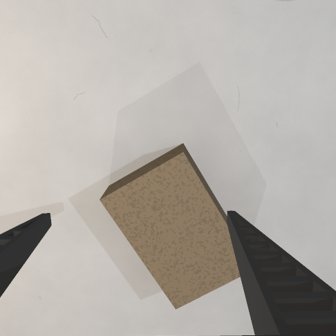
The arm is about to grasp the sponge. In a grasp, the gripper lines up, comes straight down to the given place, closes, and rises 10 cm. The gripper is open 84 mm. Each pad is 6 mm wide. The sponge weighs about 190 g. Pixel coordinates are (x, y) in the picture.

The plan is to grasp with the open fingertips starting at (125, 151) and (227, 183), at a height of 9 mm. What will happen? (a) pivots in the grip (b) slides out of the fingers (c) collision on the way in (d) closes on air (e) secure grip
b
